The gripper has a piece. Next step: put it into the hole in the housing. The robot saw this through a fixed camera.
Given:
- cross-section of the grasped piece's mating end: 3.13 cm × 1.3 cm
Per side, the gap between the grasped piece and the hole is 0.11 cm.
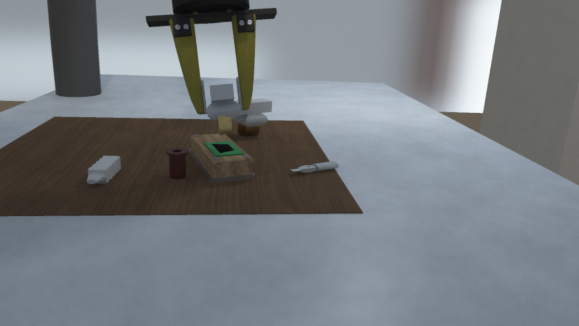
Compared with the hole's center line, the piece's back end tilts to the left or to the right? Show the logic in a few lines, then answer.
Lower end at [226, 133]
30 mm back along its center line: [222, 103]
If it were straight, that would be at [226, 104]
The difference has a component of 3.4 px to the left
At about 1.0 px/mm, that's 3.4 / 1.0 = 3.4 mm
Its back end leans asin(3.4 / 30) = 7° that way, so its lower end points to the right
=> left
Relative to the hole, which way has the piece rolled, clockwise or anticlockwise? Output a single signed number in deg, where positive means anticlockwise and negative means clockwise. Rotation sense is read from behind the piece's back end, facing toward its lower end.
-14
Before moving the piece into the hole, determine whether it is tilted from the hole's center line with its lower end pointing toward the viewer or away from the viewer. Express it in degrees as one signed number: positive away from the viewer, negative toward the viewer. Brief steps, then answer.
If it were straight, the piece would be seen about 76° from end-on
It's seen about 92° from end-on
Its back end leans 92 - 76 = 16° away from the viewer, so its lower end points toward the viewer
=> -16
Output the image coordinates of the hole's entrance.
[223, 147]
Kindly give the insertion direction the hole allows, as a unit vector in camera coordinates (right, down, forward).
[-0.04, 0.95, 0.30]
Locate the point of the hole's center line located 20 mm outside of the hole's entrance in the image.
[223, 128]
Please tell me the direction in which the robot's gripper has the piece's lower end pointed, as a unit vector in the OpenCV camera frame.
[0.11, 0.99, 0.05]
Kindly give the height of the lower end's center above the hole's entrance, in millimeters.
16.3
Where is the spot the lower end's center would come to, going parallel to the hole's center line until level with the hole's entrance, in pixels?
[226, 148]
